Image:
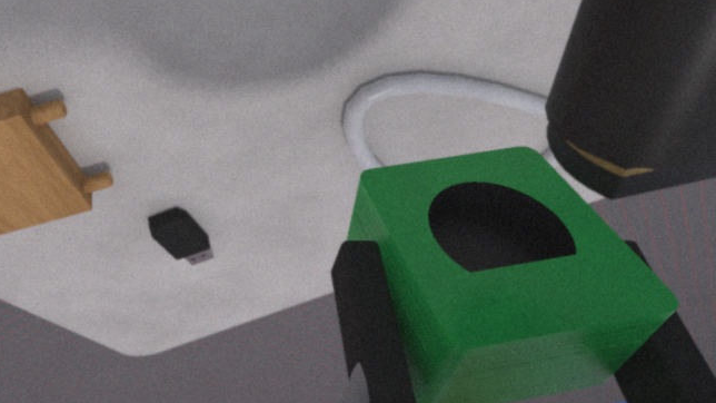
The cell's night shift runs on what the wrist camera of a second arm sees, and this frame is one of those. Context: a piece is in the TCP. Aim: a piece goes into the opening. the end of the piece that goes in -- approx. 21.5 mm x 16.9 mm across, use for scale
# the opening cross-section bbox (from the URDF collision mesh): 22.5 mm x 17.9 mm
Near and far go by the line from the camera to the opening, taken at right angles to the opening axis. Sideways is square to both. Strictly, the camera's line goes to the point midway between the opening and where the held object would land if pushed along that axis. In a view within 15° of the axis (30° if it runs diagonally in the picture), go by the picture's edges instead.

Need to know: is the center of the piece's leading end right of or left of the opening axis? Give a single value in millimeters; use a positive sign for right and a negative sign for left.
+10.2
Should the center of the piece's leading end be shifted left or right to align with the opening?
Left
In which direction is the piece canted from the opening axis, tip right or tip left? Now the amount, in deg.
Right, 4°
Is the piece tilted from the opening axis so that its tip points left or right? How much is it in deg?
Right, 4°
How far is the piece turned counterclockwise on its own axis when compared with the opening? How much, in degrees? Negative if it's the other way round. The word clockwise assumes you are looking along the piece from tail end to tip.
-1
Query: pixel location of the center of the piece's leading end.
(640, 153)
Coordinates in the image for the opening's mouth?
(499, 230)
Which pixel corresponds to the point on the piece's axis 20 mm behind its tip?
(710, 20)
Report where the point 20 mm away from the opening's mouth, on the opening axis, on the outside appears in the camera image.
(542, 143)
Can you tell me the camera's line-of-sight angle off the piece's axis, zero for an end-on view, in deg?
52°
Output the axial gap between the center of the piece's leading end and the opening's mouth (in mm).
23.7 mm
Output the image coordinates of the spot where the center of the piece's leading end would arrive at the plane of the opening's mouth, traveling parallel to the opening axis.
(567, 261)
